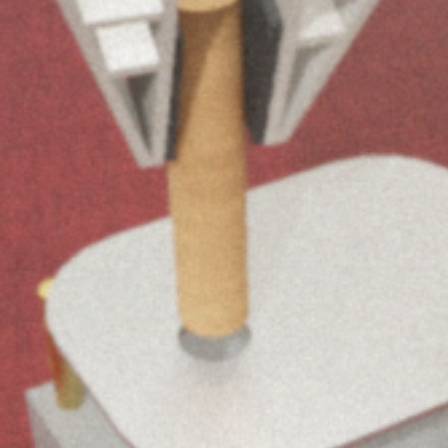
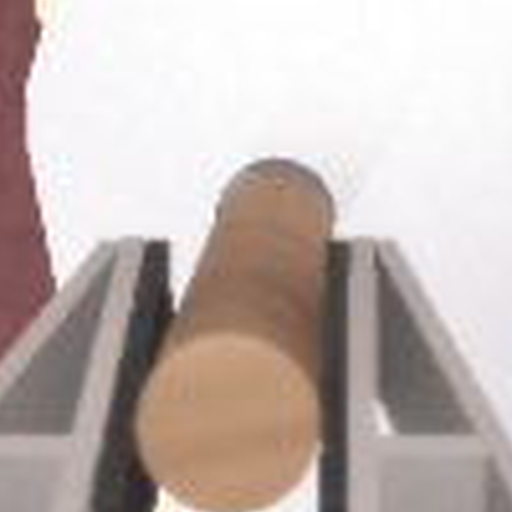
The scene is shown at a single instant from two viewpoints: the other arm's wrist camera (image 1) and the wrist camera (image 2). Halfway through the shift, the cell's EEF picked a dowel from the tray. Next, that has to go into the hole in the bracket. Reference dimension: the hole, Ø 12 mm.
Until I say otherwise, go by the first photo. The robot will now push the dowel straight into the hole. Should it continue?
Yes. It's lined up and straight, so slide it straight in.
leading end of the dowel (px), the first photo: (213, 312)
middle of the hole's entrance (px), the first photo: (214, 336)
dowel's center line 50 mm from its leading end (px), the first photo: (200, 32)
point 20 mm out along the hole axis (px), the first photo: (209, 237)
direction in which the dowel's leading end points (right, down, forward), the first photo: [-0.05, 0.64, 0.77]
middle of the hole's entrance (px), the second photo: (275, 218)
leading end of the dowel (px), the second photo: (273, 232)
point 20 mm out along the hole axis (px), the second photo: (264, 264)
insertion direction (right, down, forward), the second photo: [0.00, -0.01, 1.00]
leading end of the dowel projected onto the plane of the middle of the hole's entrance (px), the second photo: (275, 220)
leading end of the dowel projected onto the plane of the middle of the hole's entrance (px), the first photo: (214, 337)
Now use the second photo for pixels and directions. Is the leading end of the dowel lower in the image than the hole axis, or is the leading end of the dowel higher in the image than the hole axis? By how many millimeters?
lower, 0.3 mm
